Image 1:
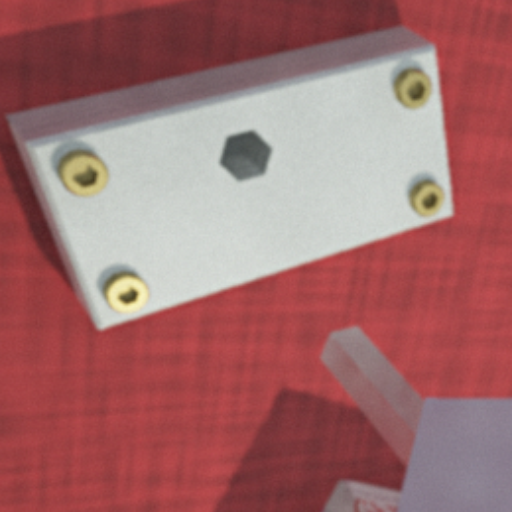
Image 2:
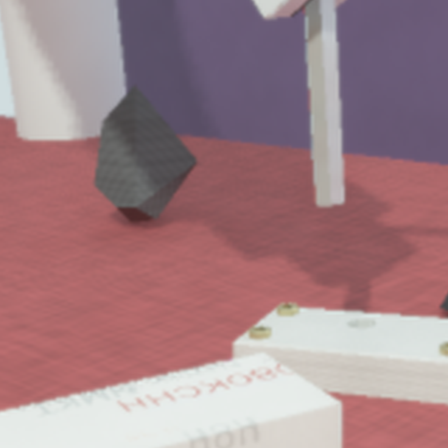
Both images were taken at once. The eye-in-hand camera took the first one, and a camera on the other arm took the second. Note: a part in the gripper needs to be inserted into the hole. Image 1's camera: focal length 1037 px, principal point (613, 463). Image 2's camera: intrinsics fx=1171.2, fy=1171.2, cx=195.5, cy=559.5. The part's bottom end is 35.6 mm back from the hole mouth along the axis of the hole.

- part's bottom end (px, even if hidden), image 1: (345, 349)
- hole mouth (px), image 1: (246, 156)
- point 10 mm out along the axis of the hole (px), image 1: (271, 180)
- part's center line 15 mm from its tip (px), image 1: (386, 398)
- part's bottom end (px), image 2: (329, 203)
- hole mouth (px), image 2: (361, 323)
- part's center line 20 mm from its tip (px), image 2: (325, 117)
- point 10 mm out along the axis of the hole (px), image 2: (361, 287)
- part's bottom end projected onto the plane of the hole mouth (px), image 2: (332, 341)
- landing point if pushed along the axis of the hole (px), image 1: (250, 246)
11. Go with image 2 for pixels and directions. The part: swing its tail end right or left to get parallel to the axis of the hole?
right
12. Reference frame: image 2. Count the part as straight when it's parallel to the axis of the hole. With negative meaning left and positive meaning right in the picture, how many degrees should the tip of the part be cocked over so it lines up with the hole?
-2°
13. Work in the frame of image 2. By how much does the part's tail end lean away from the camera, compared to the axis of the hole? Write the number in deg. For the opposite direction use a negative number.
+5
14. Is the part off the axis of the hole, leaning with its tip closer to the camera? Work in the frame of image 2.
yes
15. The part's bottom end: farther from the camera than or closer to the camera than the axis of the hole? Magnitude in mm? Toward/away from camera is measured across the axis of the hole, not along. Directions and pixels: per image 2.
13 mm closer
